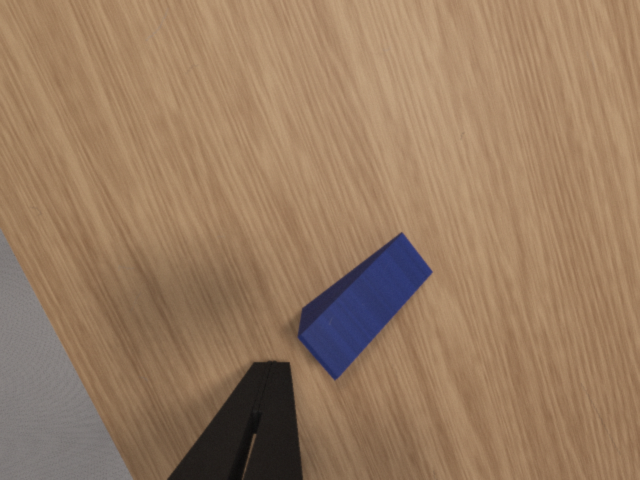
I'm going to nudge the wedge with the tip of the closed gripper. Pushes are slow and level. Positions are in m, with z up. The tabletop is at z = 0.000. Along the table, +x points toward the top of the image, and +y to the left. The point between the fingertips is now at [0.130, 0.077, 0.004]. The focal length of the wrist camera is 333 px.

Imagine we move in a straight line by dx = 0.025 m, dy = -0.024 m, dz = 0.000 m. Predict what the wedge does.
It slides along with almost no turn.

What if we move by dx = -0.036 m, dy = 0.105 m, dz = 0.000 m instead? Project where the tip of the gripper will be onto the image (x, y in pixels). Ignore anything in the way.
[74, 431]

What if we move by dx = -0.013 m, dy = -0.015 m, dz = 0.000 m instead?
[303, 393]
